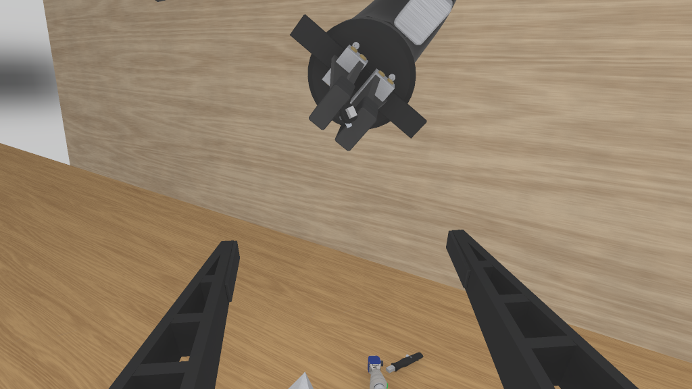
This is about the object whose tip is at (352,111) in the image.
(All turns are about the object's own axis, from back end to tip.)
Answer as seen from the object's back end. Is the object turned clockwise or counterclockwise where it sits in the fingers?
counterclockwise
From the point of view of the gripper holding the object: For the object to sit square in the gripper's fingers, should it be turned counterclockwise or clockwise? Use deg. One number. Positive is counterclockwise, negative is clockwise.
-26.3
